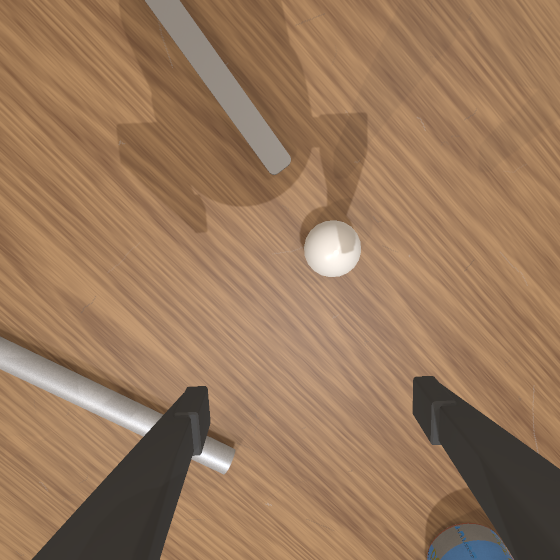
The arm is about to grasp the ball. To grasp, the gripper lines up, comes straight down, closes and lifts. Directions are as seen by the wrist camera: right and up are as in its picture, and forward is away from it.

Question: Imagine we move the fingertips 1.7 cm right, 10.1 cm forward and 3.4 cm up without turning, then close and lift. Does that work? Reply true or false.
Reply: false

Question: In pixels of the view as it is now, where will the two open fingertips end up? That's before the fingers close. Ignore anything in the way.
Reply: (271, 288) and (384, 282)

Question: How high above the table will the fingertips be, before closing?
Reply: 2.2 cm
